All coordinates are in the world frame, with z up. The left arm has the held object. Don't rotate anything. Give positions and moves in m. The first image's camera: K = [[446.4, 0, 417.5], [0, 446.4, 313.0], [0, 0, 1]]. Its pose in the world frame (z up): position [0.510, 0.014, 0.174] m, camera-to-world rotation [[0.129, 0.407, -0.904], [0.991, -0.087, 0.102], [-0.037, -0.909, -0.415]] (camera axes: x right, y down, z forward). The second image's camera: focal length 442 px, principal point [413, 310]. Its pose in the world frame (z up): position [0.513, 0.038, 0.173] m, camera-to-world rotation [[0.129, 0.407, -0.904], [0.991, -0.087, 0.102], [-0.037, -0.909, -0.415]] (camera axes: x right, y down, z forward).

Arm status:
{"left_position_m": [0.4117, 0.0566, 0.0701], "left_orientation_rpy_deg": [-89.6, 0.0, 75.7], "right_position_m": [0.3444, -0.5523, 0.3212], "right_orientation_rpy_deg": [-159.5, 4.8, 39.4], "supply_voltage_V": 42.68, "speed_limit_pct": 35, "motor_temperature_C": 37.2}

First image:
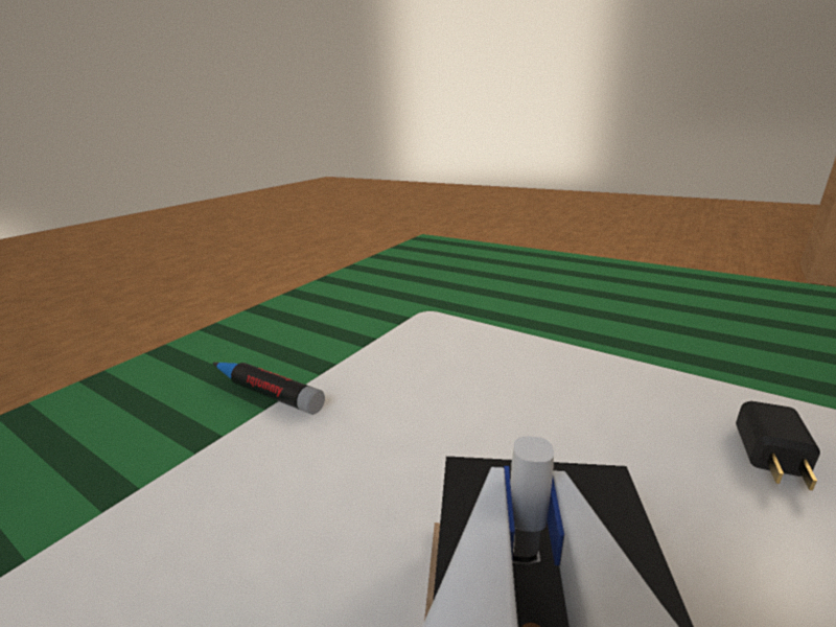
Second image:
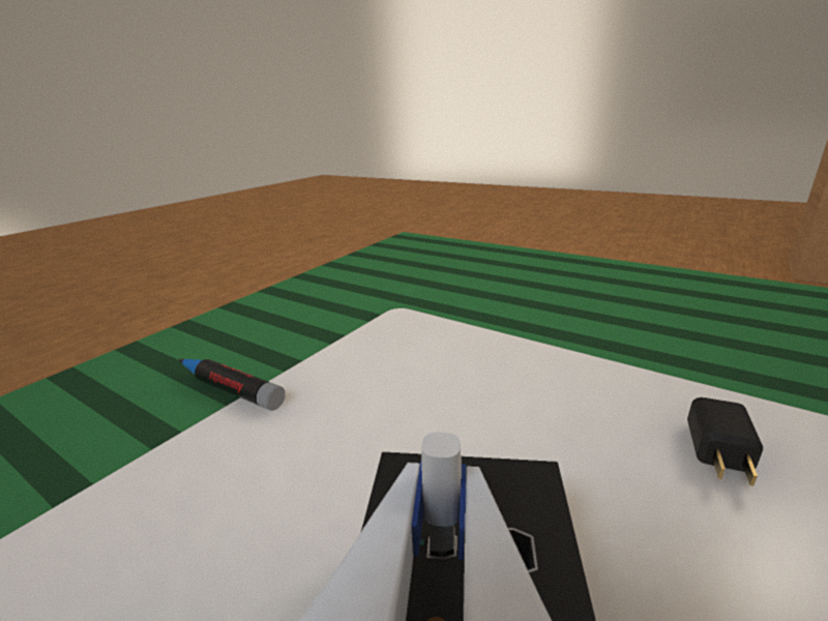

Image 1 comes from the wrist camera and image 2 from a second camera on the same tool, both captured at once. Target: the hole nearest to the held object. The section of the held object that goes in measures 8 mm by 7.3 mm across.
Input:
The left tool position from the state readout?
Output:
[0.4117, 0.0566, 0.0701]
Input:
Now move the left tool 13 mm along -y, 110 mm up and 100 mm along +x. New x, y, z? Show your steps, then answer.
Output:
Now at [0.4117, 0.0566, 0.0701]
Move by [0.1000, -0.0130, 0.1100]
x: 0.4117 + 0.1000 = 0.5117
y: 0.0566 - 0.0130 = 0.0436
z: 0.0701 + 0.1100 = 0.1801
So: [0.5117, 0.0436, 0.1801]
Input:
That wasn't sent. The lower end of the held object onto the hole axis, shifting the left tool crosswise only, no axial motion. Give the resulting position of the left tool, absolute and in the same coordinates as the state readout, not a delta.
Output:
[0.4117, 0.0565, 0.0701]
